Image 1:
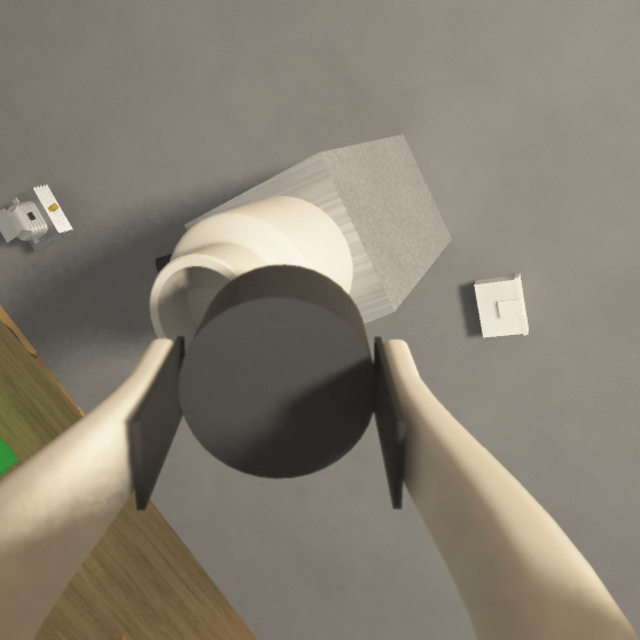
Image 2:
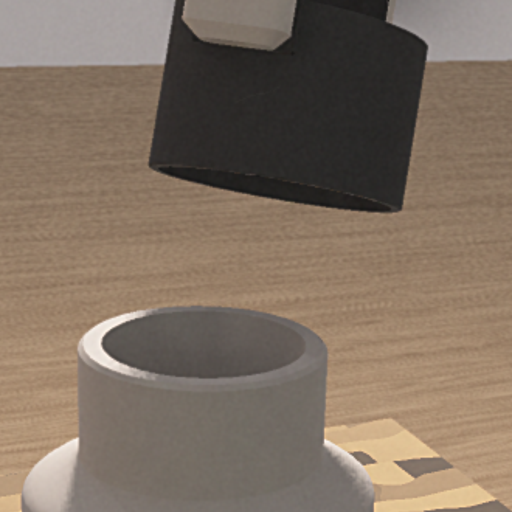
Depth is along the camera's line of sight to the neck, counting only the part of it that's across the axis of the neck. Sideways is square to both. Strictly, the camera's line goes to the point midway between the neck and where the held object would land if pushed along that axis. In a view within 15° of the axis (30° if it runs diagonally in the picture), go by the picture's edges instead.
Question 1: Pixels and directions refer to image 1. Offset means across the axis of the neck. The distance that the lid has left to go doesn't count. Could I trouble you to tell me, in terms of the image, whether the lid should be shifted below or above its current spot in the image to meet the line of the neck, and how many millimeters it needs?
Above, 16.8 mm

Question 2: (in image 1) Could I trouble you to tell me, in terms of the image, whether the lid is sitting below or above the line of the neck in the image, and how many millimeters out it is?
Below, 16.8 mm

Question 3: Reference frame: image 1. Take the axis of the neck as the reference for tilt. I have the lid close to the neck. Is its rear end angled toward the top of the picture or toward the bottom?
Bottom

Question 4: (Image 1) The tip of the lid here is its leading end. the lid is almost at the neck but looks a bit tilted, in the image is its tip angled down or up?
its tip is angled up.

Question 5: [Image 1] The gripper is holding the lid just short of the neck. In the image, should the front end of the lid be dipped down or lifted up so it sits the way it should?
down

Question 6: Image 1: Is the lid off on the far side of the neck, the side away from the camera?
No

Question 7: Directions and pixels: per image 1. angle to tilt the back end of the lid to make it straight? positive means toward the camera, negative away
-16°

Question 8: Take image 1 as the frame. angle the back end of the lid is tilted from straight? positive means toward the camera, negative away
+16°

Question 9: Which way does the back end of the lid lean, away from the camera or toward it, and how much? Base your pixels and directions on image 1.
Toward the camera, 16 degrees.
